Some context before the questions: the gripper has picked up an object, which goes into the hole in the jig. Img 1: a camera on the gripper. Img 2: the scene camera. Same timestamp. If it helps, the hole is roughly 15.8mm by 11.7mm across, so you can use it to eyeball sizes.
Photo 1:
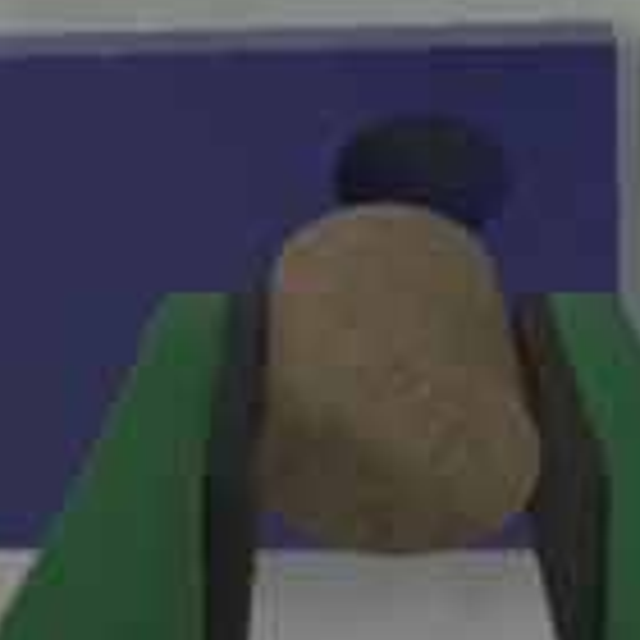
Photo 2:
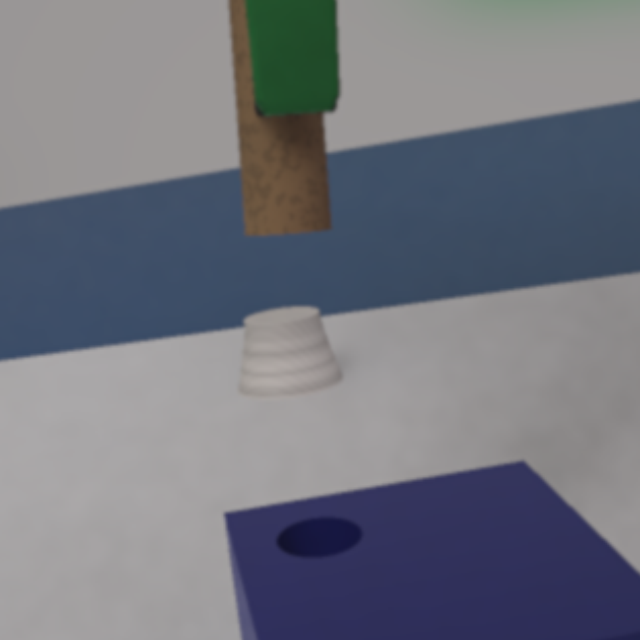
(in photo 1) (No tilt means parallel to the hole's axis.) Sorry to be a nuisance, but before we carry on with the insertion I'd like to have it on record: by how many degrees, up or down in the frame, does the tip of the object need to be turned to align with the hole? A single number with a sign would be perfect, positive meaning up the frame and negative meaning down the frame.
-4°

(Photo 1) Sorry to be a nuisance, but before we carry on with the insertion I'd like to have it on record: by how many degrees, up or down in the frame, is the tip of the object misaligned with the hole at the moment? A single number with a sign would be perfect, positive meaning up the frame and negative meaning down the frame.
+4°

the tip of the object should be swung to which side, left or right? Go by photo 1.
right

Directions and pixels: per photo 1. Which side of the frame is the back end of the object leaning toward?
Right

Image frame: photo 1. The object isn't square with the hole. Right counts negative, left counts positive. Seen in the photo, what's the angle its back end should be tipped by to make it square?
6°

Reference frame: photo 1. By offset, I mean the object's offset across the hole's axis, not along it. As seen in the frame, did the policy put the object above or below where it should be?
Below
